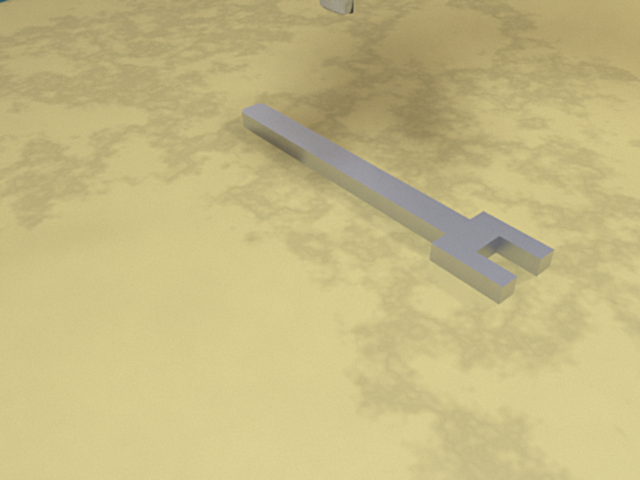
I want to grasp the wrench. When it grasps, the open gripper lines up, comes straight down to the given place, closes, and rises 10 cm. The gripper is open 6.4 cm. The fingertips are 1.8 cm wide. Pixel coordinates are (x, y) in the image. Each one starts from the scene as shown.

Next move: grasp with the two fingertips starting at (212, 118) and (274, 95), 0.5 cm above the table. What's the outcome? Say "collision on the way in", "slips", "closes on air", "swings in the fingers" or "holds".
closes on air

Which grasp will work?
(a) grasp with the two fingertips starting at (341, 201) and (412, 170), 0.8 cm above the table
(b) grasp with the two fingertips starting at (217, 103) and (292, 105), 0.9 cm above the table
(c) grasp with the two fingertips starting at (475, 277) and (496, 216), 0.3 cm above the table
(a)

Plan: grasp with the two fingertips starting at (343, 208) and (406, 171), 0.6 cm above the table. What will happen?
It's held firmly, and lifts cleanly.

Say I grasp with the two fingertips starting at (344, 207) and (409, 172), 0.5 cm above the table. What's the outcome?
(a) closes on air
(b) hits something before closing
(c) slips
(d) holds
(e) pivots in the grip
d

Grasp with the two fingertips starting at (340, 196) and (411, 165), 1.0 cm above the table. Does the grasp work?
Yes.

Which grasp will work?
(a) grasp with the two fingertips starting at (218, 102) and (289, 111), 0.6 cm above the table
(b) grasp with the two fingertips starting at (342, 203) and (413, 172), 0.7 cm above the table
(b)

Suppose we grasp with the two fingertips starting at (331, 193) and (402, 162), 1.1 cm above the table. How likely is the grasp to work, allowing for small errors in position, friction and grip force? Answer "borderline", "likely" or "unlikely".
borderline

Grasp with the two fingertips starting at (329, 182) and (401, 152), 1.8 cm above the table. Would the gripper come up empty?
Yes.

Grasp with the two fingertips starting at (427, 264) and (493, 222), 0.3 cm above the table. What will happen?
It swings in the fingers, since they grip too far from its center of mass.

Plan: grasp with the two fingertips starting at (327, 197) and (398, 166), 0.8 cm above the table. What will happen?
It's held firmly, and lifts cleanly.
